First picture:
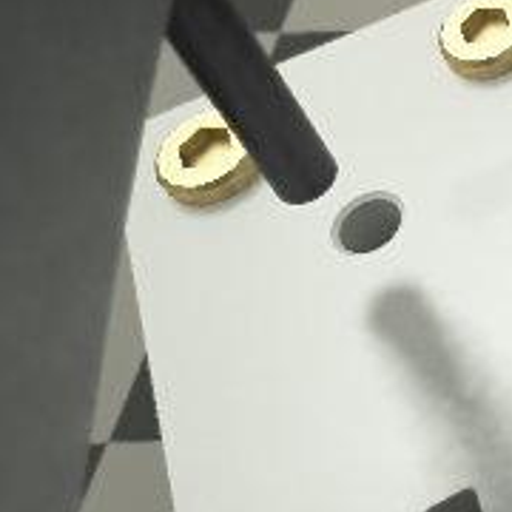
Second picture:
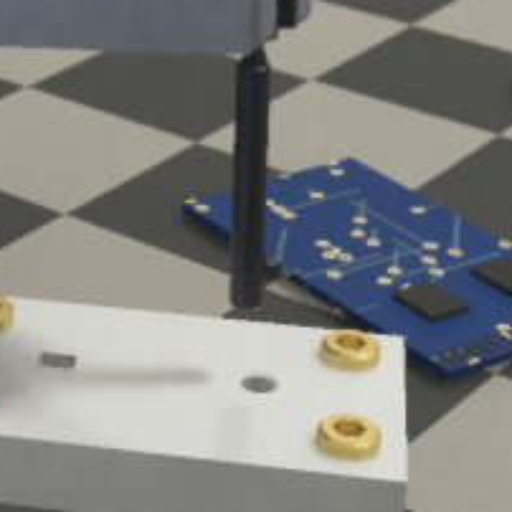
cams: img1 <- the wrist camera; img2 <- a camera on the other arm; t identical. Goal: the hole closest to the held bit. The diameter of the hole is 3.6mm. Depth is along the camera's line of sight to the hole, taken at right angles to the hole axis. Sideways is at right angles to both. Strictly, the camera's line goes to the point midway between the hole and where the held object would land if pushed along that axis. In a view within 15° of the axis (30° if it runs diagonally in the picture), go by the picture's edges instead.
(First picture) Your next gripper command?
Swing the held bit's rear end 2° away from the viewer, pivoting on its leading end. Shift the held bit 1.2 mm to the right and 1.5 mm away from the viewer. Then guide it straight in.
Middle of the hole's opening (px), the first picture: [368, 222]
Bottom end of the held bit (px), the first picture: [308, 180]
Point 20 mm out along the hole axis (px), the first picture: [234, 33]
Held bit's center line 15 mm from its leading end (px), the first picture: [206, 29]
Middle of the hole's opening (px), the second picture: [258, 382]
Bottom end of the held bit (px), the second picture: [245, 303]
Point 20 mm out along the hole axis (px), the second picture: [270, 205]
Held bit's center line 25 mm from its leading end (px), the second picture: [253, 78]
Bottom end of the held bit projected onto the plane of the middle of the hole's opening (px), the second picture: [241, 376]
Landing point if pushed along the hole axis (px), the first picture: [361, 252]
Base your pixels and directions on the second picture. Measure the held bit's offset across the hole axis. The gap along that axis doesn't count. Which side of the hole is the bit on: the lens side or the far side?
the far side
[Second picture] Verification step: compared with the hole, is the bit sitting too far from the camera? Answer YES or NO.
YES
